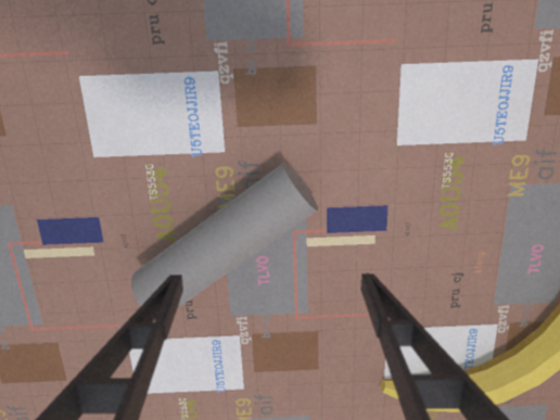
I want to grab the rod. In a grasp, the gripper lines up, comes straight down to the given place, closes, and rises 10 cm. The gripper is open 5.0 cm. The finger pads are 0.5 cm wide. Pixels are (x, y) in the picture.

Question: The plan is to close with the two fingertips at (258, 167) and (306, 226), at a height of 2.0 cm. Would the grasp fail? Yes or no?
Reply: No
